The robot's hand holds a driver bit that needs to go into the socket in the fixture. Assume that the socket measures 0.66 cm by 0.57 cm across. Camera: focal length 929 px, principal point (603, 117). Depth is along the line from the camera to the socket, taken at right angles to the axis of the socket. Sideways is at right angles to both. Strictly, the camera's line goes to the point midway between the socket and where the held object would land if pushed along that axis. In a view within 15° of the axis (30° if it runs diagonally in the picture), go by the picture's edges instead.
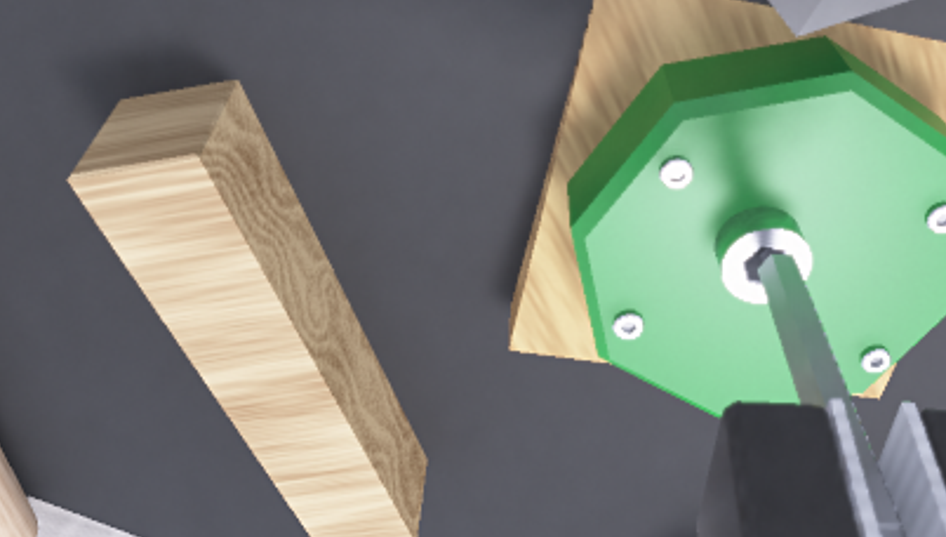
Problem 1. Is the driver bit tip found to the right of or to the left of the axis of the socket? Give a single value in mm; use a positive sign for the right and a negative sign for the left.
1.4
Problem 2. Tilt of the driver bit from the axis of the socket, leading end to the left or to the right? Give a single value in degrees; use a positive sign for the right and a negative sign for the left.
1
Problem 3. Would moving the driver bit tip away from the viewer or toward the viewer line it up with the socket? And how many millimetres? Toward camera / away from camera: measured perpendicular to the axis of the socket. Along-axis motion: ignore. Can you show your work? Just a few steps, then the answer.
Leading end at (778, 269), socket at (766, 266)
Gap along the axis ≈ 3.8 mm
Pushed straight in, it lands at (772, 252)
Its miss has a component of 11.2 px toward the viewer
Scale that way ≈ 5.75 px/mm
Offset = 11.2 / 5.75 = 1.9 mm
Answer: 1.9 mm away
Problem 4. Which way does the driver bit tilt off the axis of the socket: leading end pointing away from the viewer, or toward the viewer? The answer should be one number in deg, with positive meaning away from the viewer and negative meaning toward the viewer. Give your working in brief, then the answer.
If it were straight, the driver bit would be seen about 40° from end-on
It's seen about 35° from end-on
Its tail end leans 40 - 35 = 5° toward the viewer, so its leading end points away from the viewer
Answer: 5
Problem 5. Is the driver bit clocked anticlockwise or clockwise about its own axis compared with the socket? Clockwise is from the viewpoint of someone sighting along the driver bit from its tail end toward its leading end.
Anticlockwise
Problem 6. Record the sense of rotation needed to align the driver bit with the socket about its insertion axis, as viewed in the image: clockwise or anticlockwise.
clockwise
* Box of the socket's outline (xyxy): [745, 248, 788, 284]
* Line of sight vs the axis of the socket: 39 degrees
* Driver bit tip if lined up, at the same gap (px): (773, 283)
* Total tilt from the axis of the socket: 4 degrees
